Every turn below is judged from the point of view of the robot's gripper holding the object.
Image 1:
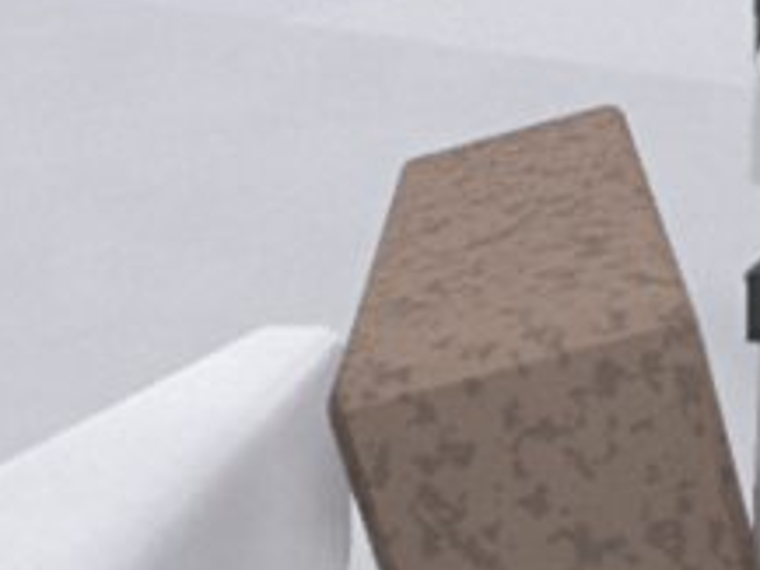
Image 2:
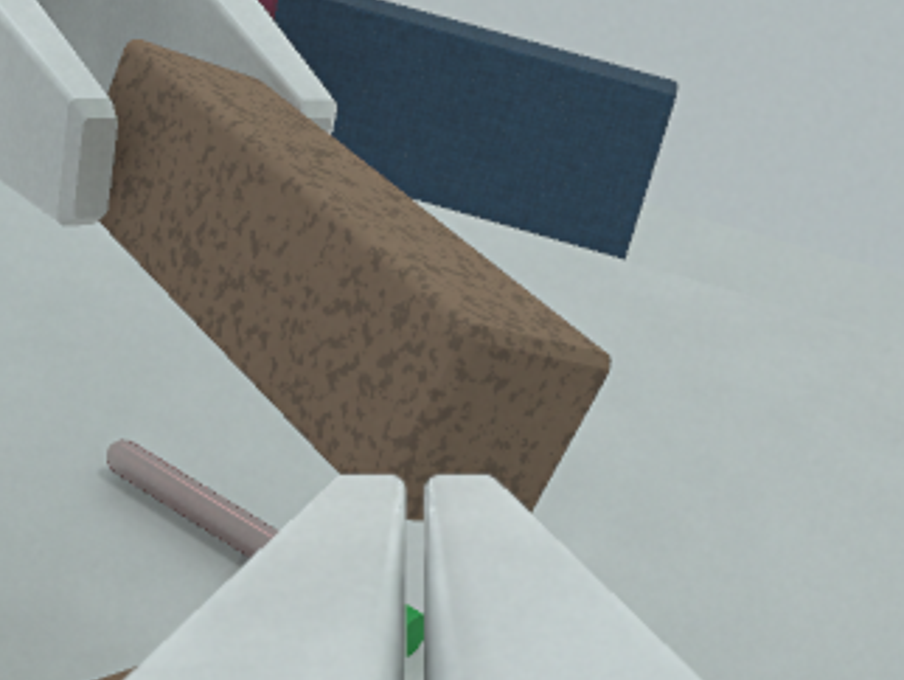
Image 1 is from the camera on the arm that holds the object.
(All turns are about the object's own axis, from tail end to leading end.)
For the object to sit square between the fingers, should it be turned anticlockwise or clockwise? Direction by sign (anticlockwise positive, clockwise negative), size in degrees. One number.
-15
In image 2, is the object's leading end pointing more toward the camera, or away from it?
Toward
